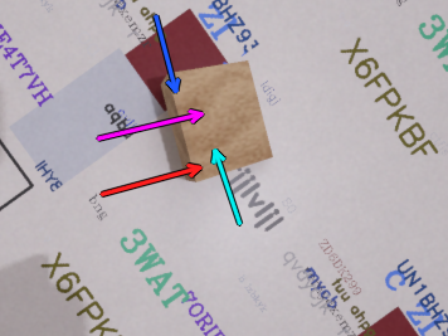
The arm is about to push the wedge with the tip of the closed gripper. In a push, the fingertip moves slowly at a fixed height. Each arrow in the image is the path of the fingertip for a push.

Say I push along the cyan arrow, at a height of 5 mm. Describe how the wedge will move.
It slides along with almost no turn.
